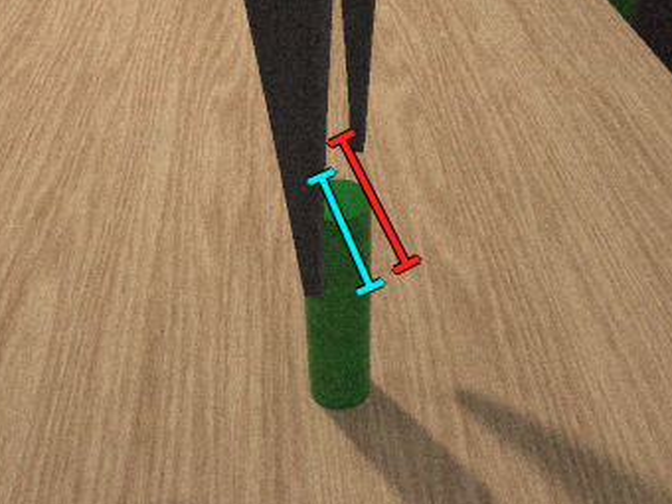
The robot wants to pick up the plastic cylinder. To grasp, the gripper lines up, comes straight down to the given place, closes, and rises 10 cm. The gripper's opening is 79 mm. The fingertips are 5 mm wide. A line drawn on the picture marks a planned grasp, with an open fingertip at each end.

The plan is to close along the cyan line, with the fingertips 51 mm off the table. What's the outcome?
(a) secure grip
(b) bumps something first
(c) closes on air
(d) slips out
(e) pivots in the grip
b
